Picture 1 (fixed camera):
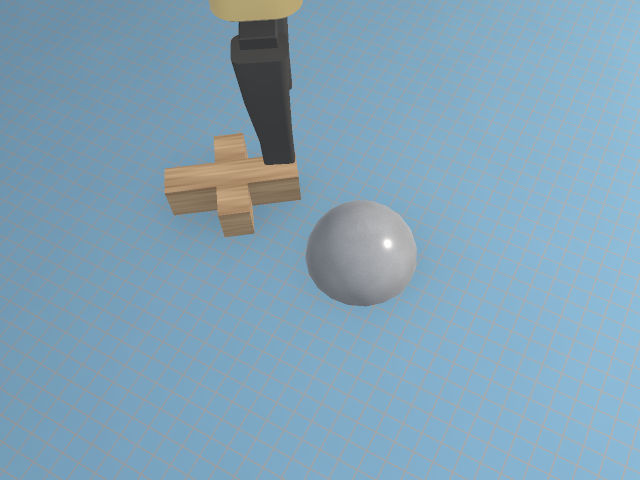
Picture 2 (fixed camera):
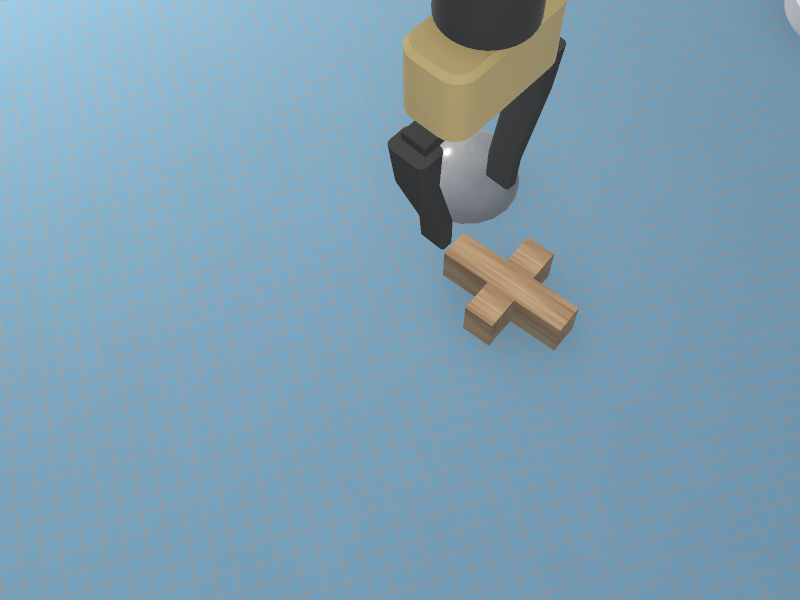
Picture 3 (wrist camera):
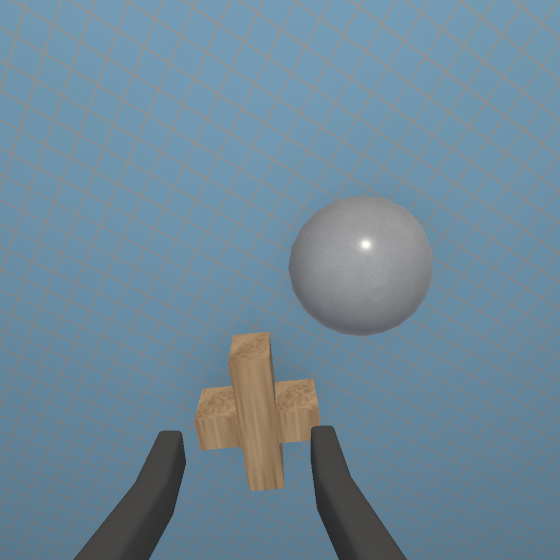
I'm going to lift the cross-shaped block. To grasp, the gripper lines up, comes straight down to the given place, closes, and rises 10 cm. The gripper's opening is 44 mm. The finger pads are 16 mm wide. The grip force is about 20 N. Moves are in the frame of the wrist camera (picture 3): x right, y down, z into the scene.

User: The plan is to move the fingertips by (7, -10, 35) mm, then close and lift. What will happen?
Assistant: The fingers miss it, and close on air.

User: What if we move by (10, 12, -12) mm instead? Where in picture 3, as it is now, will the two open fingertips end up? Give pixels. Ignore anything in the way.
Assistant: (206, 504) and (345, 499)

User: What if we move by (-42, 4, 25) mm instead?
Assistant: (97, 430) and (204, 427)

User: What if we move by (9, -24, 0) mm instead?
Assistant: (209, 379) and (335, 376)

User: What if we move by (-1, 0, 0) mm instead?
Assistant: (180, 448) and (307, 444)

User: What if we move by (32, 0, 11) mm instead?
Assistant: (275, 435) and (391, 431)

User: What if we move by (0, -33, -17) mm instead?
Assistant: (170, 365) and (314, 361)

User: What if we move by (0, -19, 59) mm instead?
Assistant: (214, 358) and (301, 356)

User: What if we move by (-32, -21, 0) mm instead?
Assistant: (93, 386) and (220, 383)
